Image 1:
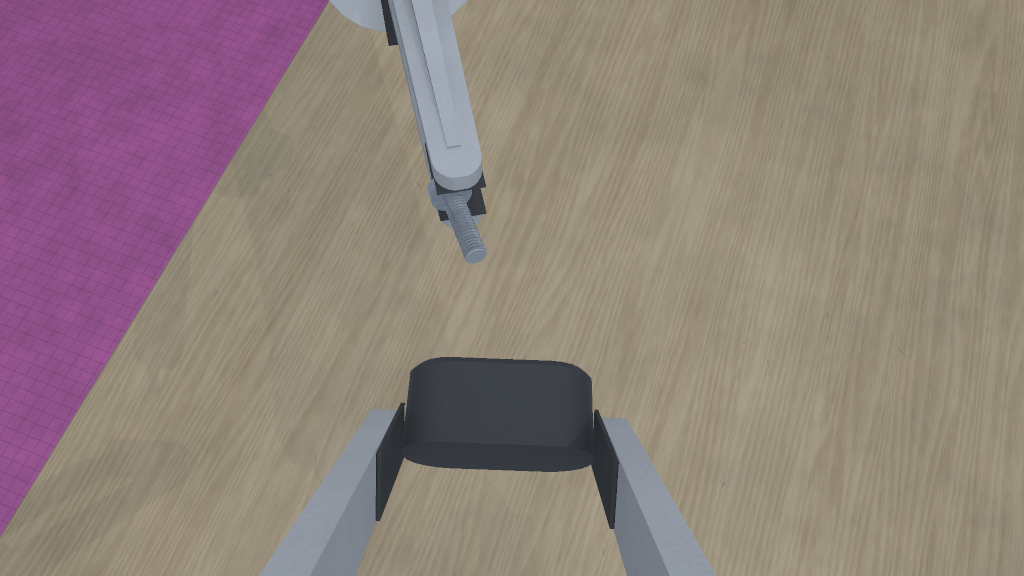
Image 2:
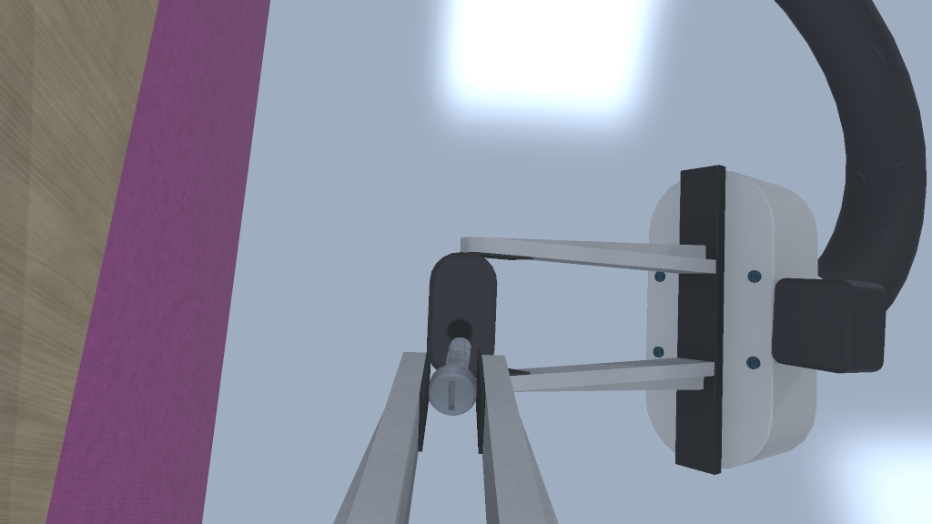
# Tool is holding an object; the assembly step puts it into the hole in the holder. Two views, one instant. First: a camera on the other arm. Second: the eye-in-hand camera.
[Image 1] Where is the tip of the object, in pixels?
(476, 256)
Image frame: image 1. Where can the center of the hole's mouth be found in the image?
(477, 374)
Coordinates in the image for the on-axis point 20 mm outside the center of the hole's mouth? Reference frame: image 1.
(482, 283)
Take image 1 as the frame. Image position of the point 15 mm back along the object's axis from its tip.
(455, 204)
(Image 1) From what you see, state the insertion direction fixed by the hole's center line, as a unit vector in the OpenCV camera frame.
[-0.03, 0.88, -0.48]
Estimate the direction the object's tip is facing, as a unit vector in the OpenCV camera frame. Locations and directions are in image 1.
[0.34, 0.80, -0.49]
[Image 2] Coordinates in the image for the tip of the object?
(460, 346)
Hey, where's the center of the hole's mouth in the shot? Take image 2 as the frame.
(459, 332)
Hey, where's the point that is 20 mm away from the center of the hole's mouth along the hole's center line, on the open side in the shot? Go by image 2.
(459, 337)
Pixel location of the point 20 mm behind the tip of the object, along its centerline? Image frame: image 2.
(452, 392)
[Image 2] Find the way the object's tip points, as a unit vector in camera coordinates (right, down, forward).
[0.07, -0.31, 0.95]
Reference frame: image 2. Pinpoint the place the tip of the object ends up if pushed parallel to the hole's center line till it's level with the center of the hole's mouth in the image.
(460, 338)
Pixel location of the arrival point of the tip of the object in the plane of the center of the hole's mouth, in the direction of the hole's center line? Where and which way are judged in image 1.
(468, 373)
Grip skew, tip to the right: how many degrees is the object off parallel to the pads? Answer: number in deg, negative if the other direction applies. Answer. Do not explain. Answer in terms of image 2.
+4
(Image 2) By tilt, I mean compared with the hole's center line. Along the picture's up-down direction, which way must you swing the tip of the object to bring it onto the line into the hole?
Downward
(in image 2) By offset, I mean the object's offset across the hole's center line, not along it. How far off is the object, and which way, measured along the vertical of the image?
1.7 mm toward the bottom
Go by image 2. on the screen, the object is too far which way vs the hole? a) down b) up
a
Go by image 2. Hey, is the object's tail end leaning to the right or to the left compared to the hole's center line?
Left
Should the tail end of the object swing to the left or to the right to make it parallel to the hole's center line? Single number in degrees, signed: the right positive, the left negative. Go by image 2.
+4
